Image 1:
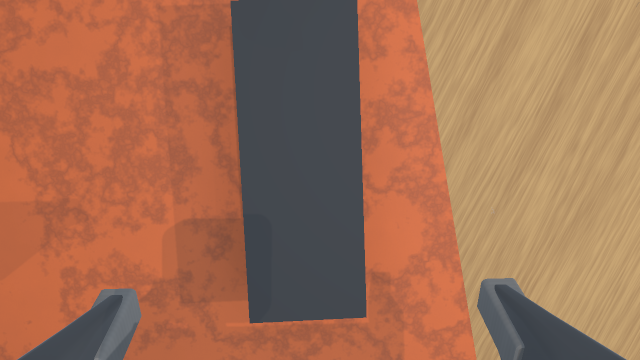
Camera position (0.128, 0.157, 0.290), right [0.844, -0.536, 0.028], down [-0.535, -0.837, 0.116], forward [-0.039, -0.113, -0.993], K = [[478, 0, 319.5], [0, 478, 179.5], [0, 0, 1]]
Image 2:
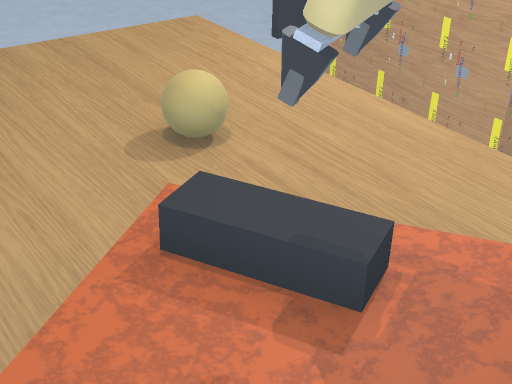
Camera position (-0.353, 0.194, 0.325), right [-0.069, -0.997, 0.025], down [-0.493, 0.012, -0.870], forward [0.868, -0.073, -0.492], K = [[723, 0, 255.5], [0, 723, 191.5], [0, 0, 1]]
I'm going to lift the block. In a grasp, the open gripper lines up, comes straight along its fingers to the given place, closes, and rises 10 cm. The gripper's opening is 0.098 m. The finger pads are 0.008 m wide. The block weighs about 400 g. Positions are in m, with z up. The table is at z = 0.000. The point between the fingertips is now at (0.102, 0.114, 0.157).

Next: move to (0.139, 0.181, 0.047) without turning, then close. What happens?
The fingers miss it, and close on air.
